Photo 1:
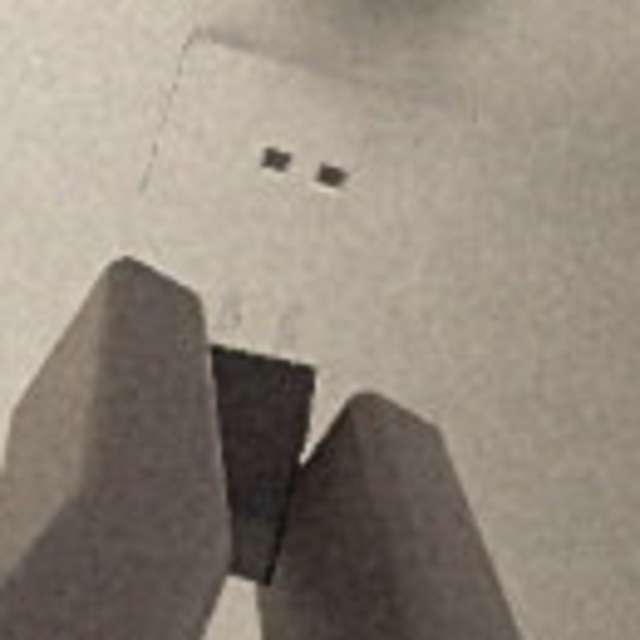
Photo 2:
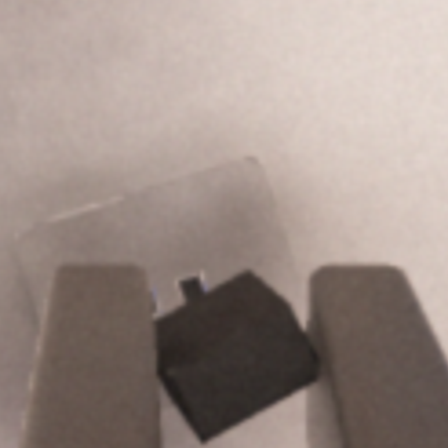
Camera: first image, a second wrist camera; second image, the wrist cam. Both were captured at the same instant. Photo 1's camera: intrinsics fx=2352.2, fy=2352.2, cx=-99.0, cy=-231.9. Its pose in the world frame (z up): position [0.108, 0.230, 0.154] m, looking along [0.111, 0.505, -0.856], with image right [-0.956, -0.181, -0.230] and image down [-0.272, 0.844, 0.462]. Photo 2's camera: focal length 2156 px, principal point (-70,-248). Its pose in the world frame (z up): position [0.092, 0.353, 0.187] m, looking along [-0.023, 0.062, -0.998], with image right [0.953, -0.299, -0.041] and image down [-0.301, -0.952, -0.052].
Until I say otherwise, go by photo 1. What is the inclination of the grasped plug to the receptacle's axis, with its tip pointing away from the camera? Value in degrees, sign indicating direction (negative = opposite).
1
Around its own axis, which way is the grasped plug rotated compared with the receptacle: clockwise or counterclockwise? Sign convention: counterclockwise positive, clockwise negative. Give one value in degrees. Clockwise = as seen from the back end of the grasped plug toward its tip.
10
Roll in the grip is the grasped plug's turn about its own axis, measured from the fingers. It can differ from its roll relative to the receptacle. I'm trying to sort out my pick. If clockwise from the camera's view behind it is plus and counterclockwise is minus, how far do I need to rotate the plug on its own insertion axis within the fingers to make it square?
27°
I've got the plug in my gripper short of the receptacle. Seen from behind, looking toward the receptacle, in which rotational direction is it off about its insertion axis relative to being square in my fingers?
Counter-clockwise
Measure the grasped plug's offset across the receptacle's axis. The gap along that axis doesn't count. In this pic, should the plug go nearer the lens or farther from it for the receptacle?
Nearer
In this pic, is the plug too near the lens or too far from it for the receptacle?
Too far
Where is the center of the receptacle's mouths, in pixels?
(303,170)
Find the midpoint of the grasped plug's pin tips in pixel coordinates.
(265,302)
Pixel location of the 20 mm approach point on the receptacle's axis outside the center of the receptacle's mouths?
(272,392)
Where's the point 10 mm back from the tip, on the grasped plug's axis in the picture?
(231,418)
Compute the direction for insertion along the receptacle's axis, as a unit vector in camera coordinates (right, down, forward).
[0.23, -0.46, 0.86]
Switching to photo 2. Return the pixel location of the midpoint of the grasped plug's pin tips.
(190,312)
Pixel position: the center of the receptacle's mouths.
(168,297)
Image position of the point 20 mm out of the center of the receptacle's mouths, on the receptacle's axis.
(191,363)
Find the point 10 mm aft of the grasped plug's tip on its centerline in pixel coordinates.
(217,342)
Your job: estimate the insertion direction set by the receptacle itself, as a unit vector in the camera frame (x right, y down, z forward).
[0.04, 0.05, 1.00]
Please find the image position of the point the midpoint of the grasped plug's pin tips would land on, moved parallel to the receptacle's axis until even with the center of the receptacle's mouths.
(177,277)
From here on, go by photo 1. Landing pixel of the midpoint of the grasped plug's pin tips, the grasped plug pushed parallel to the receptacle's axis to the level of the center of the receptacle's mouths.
(283,179)
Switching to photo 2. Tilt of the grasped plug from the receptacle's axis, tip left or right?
Left
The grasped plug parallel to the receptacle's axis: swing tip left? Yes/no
No
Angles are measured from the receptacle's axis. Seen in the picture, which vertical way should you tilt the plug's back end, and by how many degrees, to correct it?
Down, 2°
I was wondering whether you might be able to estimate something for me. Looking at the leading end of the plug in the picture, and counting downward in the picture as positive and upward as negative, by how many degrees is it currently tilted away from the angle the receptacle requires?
+2°
